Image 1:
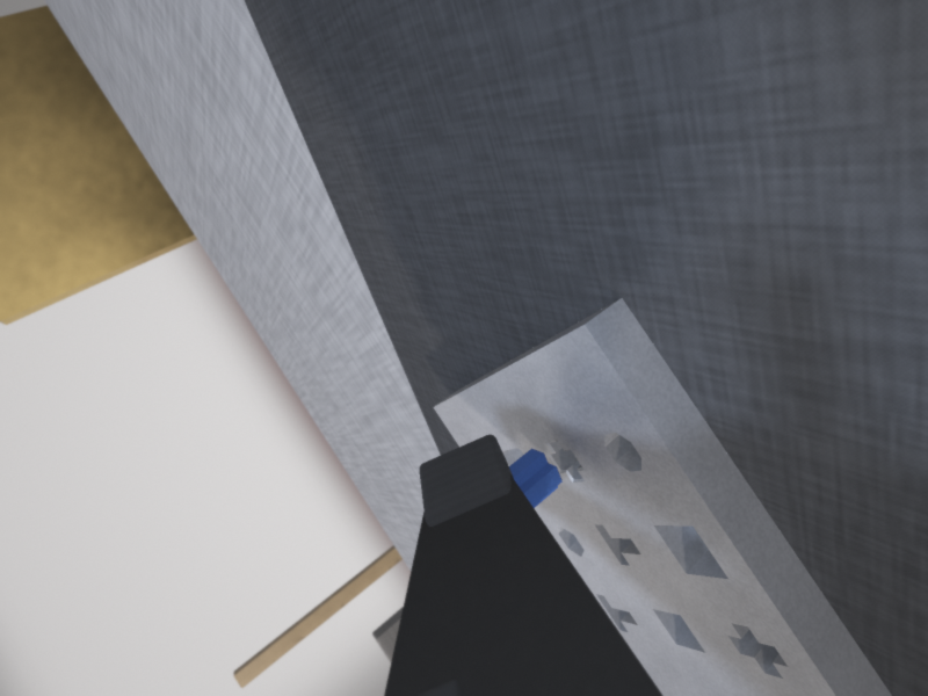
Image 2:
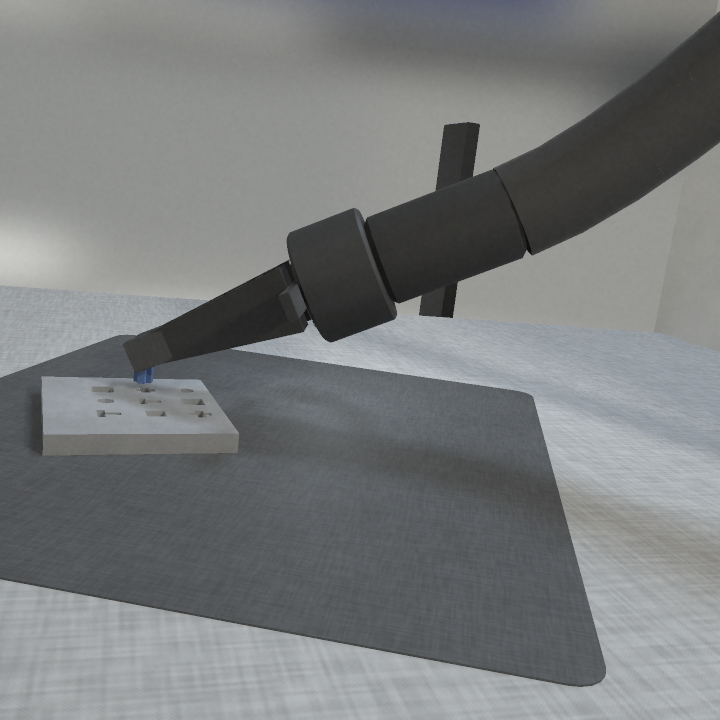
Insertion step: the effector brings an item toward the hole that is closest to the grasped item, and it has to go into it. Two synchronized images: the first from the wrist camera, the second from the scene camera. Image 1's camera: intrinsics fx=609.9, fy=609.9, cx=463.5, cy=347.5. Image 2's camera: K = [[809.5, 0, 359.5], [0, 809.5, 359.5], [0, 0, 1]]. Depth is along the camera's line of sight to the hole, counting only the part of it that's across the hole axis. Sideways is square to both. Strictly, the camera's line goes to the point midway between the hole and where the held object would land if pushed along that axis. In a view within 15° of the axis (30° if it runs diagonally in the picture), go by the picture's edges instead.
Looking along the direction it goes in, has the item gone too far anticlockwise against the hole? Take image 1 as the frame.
No

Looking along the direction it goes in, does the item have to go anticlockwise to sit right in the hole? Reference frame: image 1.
Yes

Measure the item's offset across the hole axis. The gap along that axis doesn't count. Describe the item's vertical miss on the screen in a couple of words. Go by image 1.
Too far up
